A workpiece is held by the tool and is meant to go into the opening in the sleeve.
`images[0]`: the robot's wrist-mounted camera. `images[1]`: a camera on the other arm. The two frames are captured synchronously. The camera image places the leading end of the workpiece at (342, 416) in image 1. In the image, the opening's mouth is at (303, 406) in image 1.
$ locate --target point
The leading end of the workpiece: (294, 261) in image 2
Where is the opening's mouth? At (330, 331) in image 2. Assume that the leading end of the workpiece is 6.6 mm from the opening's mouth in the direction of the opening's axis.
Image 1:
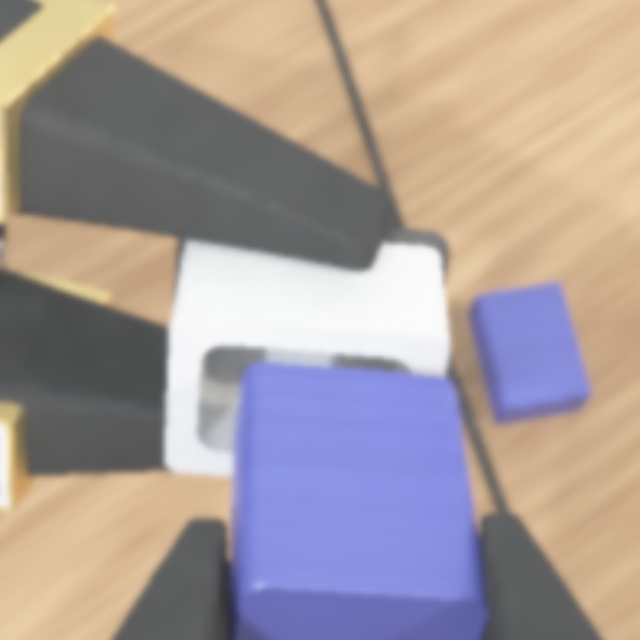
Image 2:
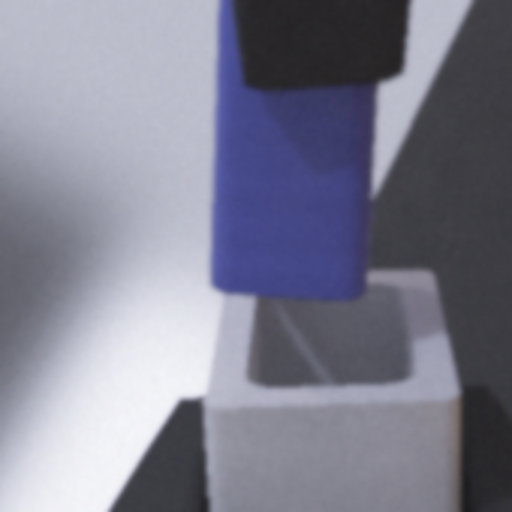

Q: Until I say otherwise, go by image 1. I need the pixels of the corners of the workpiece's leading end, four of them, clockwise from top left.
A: (244, 357), (459, 375), (434, 471), (230, 457)
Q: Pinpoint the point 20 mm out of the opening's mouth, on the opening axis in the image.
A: (299, 510)
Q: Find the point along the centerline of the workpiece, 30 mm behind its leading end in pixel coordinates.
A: (355, 609)
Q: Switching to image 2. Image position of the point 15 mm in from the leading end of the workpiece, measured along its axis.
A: (300, 130)
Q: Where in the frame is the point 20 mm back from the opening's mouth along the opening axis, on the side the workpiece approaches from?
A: (324, 157)
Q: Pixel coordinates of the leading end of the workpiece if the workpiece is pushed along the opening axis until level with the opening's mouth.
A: (296, 315)
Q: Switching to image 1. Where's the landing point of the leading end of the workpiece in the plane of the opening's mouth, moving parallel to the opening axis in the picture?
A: (342, 385)
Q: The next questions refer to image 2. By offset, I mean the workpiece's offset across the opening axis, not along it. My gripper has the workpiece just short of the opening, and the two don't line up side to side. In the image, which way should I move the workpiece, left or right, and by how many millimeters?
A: Right, 3.8 mm
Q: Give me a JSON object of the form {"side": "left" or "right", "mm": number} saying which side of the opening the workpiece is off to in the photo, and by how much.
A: {"side": "left", "mm": 3.8}
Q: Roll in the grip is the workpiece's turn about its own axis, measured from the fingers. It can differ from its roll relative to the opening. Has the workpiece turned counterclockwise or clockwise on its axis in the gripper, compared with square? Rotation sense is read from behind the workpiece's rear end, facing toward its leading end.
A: clockwise
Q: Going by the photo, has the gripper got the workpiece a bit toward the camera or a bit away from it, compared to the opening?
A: A bit away from the camera, 4.9 mm.
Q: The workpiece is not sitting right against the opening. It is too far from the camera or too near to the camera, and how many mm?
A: Too far from the camera, by 4.9 mm.
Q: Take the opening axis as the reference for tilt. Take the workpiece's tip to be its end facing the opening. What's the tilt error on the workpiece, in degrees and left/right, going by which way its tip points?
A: 5° left
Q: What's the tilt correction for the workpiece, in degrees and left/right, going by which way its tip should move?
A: 5° right
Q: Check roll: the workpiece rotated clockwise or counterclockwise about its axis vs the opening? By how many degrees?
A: clockwise, 2 degrees
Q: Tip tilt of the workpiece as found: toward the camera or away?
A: As found, the tip is tilted 3° toward the camera.
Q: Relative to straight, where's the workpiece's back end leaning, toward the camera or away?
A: It's leaning away from the camera.
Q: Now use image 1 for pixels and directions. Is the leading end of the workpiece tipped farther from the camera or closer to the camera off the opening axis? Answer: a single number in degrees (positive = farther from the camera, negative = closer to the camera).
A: -5
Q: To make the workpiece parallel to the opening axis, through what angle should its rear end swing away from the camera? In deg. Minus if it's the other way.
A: -5
